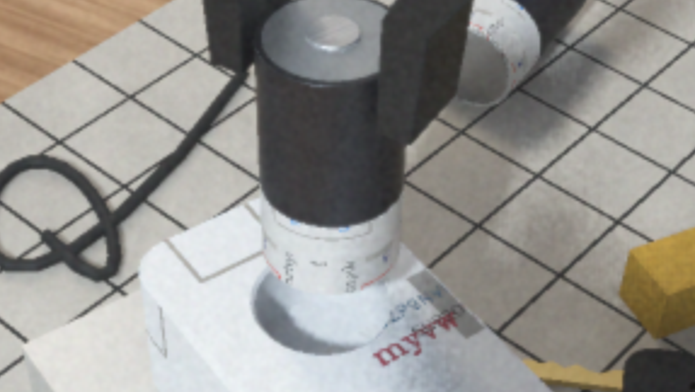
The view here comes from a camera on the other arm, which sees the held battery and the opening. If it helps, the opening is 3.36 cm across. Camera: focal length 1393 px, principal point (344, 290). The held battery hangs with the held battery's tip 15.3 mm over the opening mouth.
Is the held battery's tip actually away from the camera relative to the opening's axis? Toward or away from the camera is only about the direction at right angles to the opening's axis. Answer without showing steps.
yes

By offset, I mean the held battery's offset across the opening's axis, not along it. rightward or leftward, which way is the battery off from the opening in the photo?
rightward

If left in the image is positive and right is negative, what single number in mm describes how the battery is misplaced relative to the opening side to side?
-2 mm

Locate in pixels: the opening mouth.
(322, 299)

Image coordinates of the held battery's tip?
(331, 246)

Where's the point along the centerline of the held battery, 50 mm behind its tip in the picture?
(332, 78)

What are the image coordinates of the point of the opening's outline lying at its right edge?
(391, 300)

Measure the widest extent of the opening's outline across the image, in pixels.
136 px

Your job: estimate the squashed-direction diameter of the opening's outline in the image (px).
101 px

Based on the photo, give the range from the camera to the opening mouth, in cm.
34.2 cm

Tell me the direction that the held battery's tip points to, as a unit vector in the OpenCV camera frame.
[-0.01, 0.69, 0.72]

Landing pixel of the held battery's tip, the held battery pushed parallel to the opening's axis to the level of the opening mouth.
(330, 289)

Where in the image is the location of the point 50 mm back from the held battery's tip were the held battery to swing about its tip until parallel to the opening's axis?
(334, 82)
